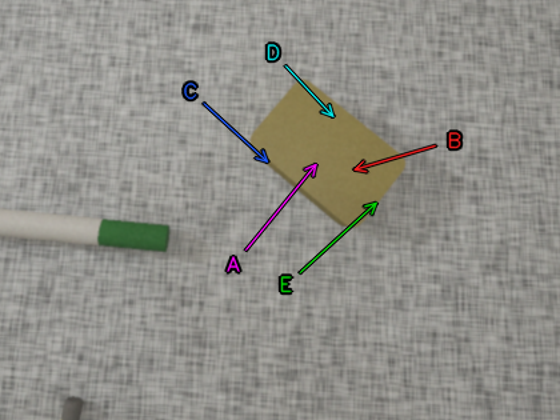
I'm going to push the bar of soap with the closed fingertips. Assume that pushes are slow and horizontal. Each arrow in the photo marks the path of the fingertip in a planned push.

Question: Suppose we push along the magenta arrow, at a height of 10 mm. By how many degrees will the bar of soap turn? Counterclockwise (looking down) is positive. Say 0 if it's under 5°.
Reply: 0
